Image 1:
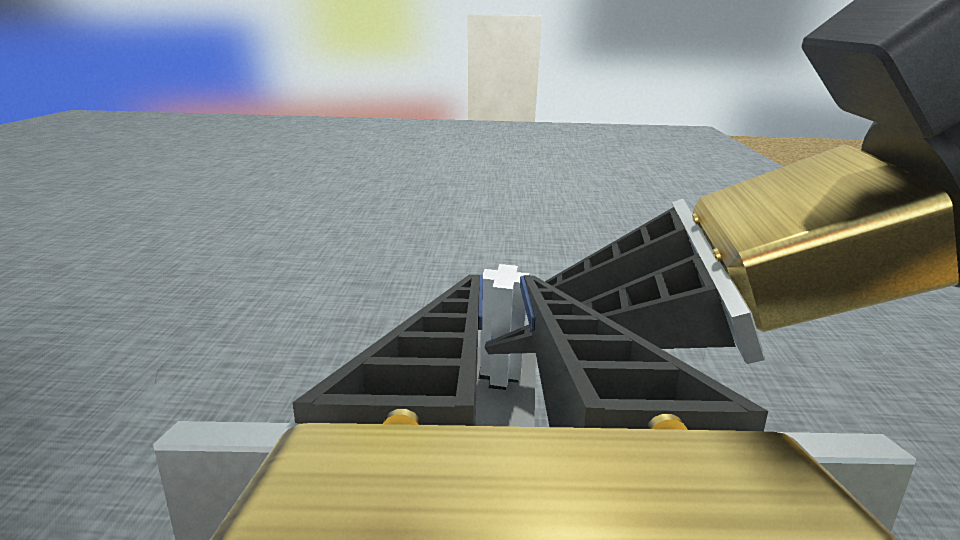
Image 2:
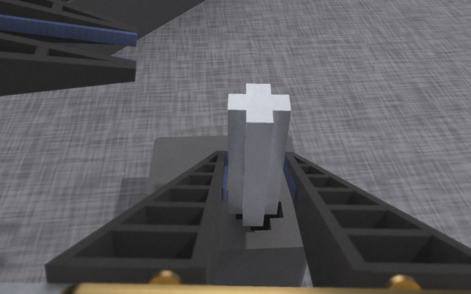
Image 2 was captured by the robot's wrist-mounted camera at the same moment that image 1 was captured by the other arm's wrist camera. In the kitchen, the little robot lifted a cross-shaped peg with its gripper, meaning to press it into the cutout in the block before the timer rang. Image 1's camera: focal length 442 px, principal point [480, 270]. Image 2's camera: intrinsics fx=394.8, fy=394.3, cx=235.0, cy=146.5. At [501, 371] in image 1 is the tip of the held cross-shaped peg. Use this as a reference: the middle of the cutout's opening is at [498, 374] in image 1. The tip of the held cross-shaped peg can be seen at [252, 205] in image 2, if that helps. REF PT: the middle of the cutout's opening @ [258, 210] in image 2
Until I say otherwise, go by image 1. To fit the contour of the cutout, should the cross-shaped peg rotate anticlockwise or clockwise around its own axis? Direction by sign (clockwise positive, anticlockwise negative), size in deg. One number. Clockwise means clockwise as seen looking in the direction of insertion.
-3.6
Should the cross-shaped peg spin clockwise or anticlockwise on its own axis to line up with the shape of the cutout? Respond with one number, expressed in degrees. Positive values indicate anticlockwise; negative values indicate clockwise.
3.6
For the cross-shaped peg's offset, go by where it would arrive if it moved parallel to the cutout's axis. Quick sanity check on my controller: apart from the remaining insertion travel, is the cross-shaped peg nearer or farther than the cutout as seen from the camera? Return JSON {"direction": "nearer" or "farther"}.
{"direction": "nearer"}
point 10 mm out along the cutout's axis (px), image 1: [499, 360]
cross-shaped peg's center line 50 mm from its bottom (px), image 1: [504, 290]
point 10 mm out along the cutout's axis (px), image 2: [260, 196]
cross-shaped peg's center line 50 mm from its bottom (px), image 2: [257, 119]
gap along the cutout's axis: 0.5 cm
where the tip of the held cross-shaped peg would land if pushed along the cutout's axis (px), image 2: [251, 213]
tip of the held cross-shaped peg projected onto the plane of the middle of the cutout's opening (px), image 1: [500, 379]
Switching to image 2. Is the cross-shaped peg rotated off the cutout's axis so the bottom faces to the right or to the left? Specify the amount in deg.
0.0°
